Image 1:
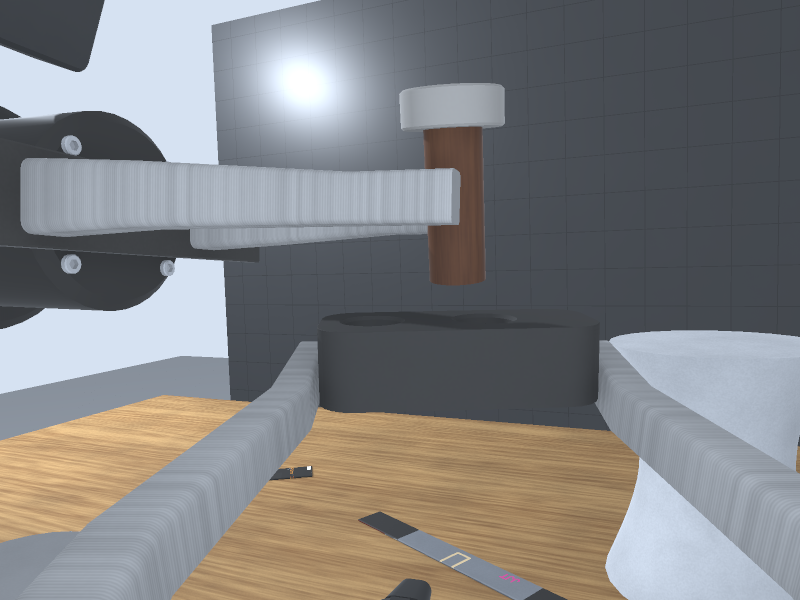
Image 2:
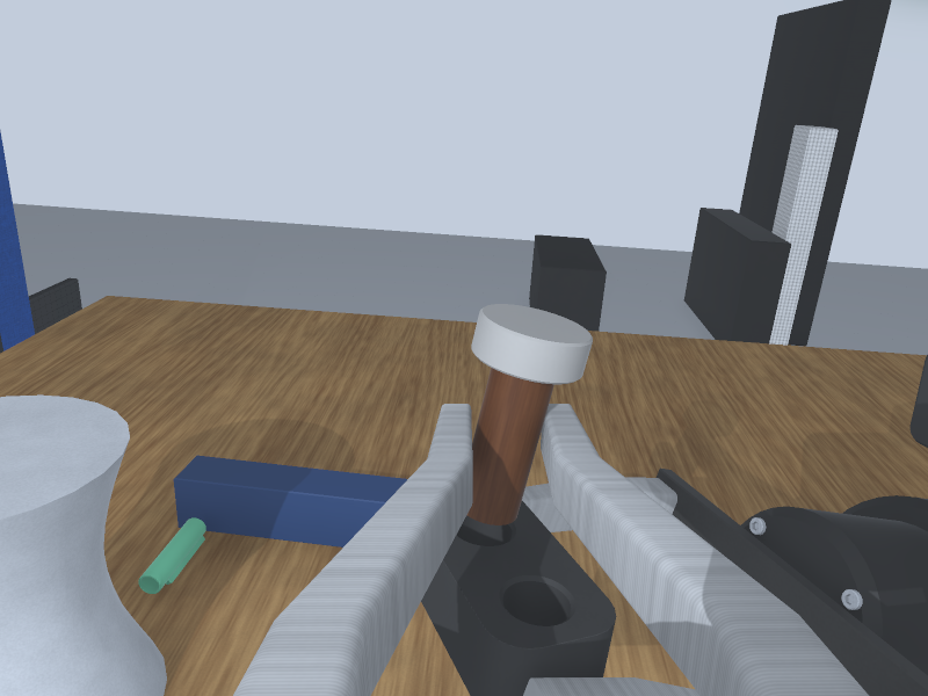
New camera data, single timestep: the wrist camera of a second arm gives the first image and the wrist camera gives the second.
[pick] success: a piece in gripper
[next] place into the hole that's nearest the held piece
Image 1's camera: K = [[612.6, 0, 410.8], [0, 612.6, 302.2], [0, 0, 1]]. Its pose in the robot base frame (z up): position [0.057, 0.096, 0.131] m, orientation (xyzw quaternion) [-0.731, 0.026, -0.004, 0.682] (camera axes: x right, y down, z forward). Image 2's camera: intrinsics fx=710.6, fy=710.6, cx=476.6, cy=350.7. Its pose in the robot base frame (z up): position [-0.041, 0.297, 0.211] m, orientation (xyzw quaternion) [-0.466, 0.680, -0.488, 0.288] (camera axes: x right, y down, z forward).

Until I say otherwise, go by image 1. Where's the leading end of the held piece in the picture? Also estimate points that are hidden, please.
[457, 279]
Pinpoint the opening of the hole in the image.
[484, 318]
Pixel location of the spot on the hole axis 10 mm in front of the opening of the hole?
[484, 274]
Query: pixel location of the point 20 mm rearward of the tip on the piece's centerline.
[454, 192]
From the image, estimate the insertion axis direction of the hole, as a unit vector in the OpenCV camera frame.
[0.01, 0.99, 0.13]
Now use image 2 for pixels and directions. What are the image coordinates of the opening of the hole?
[483, 526]
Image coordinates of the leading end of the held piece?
[487, 507]
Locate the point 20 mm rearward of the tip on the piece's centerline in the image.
[510, 423]
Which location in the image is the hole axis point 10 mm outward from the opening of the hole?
[488, 487]
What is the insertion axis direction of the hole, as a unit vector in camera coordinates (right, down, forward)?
[-0.11, 0.94, 0.32]
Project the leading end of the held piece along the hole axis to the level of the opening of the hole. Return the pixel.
[483, 542]
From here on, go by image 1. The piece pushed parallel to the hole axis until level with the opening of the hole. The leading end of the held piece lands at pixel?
[457, 317]
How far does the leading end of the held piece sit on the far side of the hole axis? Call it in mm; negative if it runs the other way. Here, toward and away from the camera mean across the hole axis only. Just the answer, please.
1.9
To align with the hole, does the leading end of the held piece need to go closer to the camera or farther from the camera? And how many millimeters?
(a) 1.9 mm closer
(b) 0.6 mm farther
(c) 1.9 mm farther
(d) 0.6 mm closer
a
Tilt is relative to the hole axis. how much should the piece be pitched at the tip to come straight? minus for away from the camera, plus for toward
+6°
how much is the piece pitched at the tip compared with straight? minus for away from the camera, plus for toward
-6°
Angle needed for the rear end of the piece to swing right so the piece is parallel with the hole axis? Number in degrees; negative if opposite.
1
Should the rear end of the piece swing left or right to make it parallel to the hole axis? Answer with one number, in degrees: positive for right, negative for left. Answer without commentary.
1
